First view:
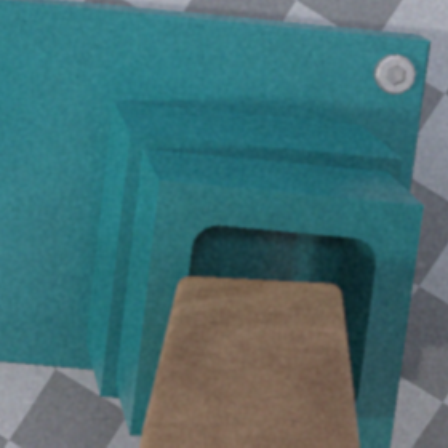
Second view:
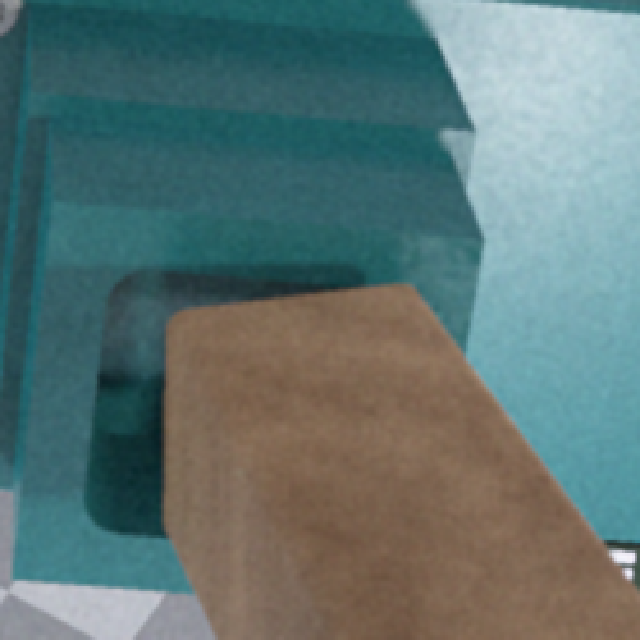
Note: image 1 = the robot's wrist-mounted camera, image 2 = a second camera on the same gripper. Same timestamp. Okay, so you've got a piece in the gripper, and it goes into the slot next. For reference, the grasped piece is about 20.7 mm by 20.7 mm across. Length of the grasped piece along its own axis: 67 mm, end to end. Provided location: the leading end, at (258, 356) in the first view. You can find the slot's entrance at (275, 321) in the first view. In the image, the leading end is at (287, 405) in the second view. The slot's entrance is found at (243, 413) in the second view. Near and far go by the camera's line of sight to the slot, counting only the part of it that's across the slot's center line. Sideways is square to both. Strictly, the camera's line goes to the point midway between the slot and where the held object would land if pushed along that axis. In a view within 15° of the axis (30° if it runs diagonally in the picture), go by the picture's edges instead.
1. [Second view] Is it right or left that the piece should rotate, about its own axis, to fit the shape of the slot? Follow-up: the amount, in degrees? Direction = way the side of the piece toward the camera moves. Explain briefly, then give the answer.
Across its leading end, its midline runs from (173, 420) to (399, 391)
Matched to the slot, that would run from (173, 409) to (398, 402)
So it's rolled about 6° left
So: 6° right
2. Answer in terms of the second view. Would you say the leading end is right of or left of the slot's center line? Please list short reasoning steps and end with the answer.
Leading end at (287, 405), slot at (243, 413)
Gap along the axis ≈ 4.3 mm
Pushed straight in, it lands at (282, 378)
Its miss has a component of 44.6 px right
Scale that way ≈ 12.23 px/mm
Offset = 44.6 / 12.23 = 3.6 mm
So: right
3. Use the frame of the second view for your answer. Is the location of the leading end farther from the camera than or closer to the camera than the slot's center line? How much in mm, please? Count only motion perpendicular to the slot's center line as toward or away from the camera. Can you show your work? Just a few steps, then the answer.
The second view: leading end at (287, 405), slot at (243, 413)
The first view: leading end at (258, 356), slot at (275, 321)
Let g be the gap along the axis, d the offset away from the second view's camera, and s the offset to the right in the second view
s ≈ 3.6 mm
In the second view it looks -0.1 mm out along the axis: 0.5 g + 0.86 d - 0.02 s = -0.1
In the first view it looks 2.7 mm out along the axis: 0.39 g - 0.86 d - 0.33 s = 2.7
Solving: g = 4.3 mm, d = -2.6 mm
So: 2.6 mm closer
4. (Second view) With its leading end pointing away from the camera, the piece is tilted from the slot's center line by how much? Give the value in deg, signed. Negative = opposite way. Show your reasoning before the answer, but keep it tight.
Leading end at (287, 405)
30 mm back along its center line: (421, 633)
If it were straight, that would be at (329, 627)
The difference has a component of 26.6 px farther from the camera
At about 12.5 px/mm, that's 26.6 / 12.5 = 2.1 mm
Its back end leans asin(2.1 / 30) = 4° that way, so its leading end points closer to the camera
So: -4
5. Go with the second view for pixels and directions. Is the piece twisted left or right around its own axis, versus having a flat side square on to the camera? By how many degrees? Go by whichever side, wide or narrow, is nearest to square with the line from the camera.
28° right
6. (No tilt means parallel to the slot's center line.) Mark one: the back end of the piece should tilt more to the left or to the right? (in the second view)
left
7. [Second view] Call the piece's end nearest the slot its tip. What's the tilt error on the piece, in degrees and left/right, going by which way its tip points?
12° left
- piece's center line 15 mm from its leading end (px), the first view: (255, 397)
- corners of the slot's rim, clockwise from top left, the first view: (194, 222), (379, 240), (355, 418), (173, 401)
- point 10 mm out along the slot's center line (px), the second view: (253, 478)
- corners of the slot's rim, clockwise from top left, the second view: (110, 266), (411, 292), (370, 554), (79, 531)
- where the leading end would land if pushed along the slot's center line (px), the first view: (251, 344)
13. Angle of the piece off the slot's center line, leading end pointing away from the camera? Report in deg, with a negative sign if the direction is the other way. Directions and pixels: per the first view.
8
